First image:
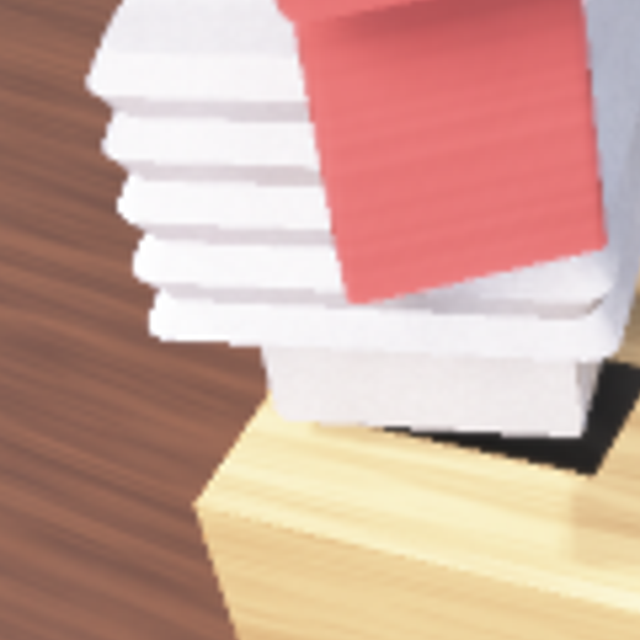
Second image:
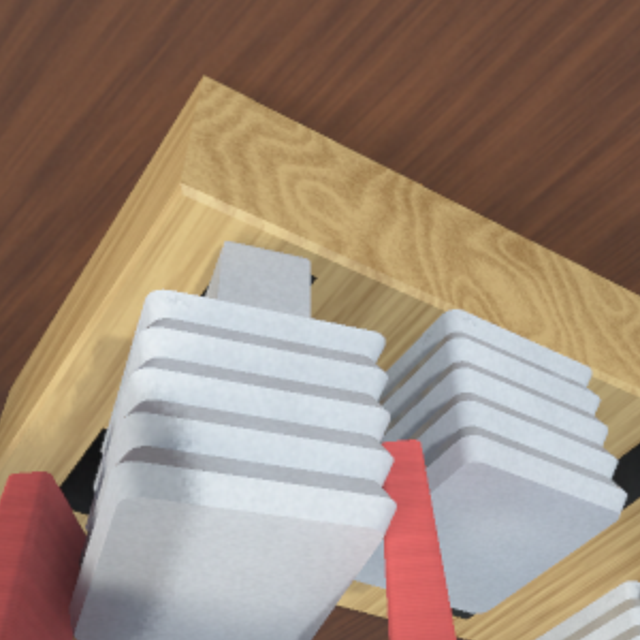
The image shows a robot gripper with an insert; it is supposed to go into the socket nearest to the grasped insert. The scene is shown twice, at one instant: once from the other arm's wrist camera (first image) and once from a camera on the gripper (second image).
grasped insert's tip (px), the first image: (446, 379)
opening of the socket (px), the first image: (480, 391)
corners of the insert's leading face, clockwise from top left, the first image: (322, 325), (603, 339), (577, 437), (287, 420)
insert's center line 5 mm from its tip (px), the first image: (438, 338)
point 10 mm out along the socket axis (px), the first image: (463, 308)
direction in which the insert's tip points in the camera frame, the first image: [0.01, 0.71, 0.71]
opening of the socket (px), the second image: (236, 315)
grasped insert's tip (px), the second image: (244, 305)
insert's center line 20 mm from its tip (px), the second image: (236, 408)
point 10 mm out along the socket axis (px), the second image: (230, 362)
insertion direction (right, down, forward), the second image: [-0.06, -0.64, 0.76]
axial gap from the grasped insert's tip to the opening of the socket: 0.001 m
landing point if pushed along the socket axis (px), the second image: (245, 302)
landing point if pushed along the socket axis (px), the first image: (447, 385)

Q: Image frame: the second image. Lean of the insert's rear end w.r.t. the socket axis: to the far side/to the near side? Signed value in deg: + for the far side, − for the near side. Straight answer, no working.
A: +2

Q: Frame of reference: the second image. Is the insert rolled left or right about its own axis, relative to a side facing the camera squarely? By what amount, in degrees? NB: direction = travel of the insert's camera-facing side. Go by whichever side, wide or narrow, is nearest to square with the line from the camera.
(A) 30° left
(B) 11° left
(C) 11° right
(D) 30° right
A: C

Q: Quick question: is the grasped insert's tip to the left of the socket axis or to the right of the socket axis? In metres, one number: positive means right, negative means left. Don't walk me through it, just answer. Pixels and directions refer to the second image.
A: +0.001

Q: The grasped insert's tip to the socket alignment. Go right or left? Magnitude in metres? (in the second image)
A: 0.001 m left

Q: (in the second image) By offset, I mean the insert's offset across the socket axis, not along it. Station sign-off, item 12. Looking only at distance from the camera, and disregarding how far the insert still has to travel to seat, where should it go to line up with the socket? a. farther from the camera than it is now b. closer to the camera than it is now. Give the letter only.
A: a

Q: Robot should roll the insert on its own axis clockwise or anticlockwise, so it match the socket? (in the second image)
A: clockwise

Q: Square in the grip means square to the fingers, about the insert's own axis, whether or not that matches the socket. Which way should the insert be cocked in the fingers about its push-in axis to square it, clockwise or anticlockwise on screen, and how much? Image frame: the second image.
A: anticlockwise, 24°

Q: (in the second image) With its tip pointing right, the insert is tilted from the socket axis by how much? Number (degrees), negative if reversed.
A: -1

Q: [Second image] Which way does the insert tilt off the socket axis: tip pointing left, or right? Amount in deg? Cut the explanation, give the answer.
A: 1° left

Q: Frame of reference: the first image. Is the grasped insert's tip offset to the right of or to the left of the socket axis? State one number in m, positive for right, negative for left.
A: -0.003

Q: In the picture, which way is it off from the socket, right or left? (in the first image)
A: left
